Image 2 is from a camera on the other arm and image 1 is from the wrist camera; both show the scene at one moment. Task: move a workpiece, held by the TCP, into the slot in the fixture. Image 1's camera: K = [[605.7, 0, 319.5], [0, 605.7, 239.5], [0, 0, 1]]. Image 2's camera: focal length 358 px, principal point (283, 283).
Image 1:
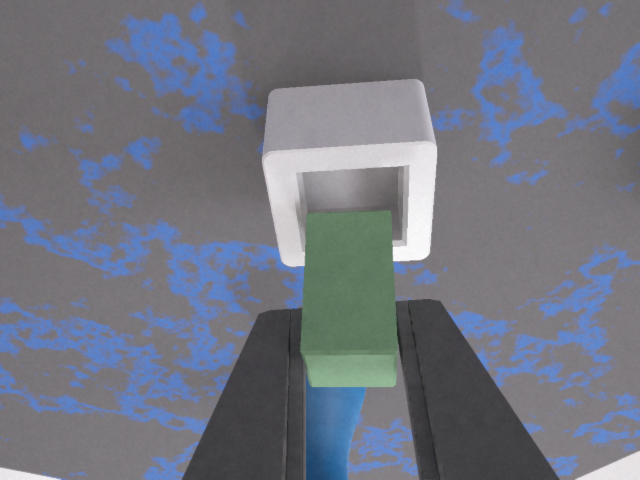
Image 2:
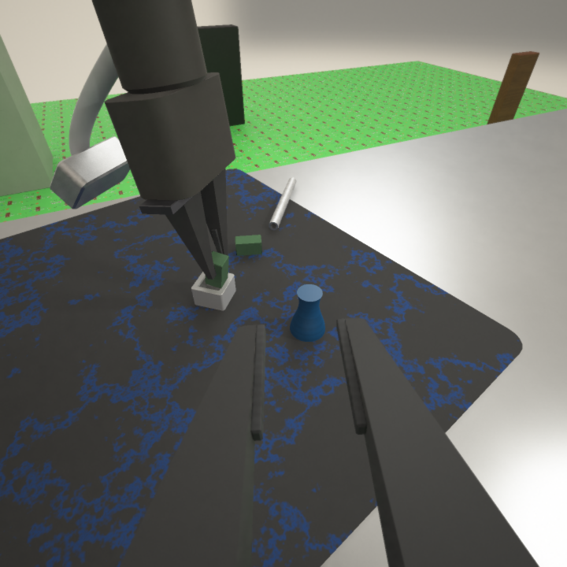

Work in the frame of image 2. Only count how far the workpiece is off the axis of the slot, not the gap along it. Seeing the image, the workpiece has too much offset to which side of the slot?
The right
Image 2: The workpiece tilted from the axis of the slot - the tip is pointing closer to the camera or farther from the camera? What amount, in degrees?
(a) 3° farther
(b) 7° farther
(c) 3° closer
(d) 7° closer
b
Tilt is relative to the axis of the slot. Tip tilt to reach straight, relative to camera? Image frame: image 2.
7° toward the camera.
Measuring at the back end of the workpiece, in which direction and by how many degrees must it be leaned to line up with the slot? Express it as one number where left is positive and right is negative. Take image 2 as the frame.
+7°
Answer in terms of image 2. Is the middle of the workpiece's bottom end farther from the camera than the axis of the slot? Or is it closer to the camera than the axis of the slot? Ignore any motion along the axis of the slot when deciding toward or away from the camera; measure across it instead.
Closer
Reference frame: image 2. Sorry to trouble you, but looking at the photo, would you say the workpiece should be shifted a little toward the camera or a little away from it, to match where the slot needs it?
away
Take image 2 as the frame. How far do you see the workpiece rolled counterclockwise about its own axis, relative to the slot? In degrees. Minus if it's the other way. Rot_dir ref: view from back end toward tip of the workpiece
0
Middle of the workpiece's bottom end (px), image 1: (350, 233)
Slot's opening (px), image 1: (352, 211)
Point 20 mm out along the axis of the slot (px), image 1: (356, 297)
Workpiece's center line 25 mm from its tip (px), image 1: (350, 357)
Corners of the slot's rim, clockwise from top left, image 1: (295, 176), (404, 169), (402, 243), (306, 248)
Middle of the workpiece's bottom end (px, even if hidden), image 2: (216, 281)
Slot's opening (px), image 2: (213, 281)
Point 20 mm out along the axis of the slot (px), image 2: (209, 263)
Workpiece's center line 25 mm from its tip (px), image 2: (217, 260)
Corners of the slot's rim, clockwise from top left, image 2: (207, 272), (226, 276), (218, 289), (198, 285)
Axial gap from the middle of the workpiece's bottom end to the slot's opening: 1.5 mm
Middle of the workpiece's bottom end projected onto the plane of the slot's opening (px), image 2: (217, 282)
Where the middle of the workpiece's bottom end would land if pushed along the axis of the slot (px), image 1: (350, 227)
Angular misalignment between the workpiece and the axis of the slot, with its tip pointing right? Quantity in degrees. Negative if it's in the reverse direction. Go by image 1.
2
